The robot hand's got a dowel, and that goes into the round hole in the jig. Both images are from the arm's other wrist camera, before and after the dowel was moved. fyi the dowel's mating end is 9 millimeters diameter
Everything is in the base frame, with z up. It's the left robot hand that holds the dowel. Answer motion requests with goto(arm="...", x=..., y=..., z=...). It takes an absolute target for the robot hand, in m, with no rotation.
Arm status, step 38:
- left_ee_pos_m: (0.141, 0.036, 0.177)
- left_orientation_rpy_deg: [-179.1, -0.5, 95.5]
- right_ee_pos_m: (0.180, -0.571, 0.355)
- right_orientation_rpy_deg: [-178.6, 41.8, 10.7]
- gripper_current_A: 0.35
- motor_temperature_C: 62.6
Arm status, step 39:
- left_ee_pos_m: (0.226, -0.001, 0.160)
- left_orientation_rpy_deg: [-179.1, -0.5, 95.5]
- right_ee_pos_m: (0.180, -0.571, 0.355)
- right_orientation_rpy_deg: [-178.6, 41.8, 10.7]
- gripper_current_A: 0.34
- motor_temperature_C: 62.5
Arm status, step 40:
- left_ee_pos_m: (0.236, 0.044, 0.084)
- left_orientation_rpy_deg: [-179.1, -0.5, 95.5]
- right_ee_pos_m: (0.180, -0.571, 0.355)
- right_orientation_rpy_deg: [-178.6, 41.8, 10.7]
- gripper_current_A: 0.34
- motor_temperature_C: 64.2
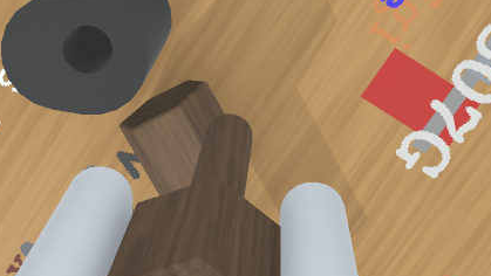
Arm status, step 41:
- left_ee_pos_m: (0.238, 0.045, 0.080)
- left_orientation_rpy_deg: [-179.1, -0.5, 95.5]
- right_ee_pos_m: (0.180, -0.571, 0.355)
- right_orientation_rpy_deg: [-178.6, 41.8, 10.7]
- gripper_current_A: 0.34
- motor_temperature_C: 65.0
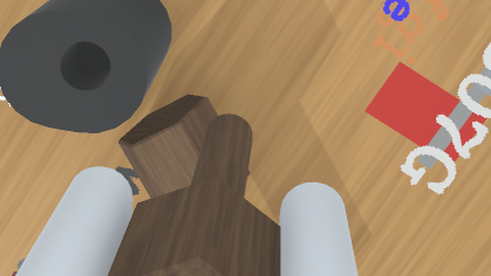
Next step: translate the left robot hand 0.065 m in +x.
goto(arm="left", x=0.303, y=0.045, z=0.080)
